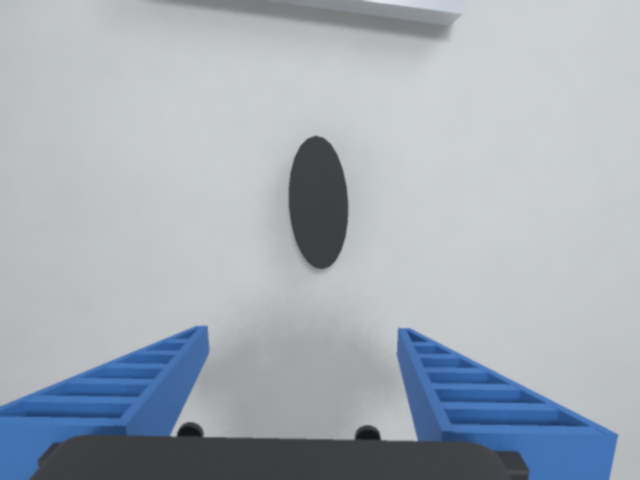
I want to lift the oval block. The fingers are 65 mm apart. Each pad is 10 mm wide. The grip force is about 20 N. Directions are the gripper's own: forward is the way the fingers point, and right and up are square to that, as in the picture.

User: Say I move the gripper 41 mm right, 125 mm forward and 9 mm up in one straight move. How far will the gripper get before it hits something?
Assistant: About 120 mm

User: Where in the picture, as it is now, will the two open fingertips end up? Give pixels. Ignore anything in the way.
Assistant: [329, 233] and [433, 233]

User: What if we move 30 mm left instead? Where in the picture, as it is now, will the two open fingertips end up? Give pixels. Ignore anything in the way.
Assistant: [122, 338] and [309, 340]

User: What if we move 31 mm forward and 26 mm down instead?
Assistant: [233, 361] and [383, 363]

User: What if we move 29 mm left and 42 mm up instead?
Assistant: [110, 221] and [310, 221]

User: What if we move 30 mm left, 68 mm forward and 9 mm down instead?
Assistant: [190, 291] and [317, 292]

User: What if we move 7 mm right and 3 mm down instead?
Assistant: [227, 347] and [415, 349]

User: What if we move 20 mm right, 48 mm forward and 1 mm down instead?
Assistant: [281, 292] and [424, 293]
